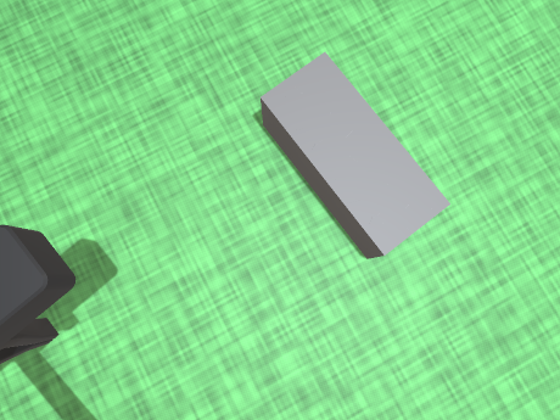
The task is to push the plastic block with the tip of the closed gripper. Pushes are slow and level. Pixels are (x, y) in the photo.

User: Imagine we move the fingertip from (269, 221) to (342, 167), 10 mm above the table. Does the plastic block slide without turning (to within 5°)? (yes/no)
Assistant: yes
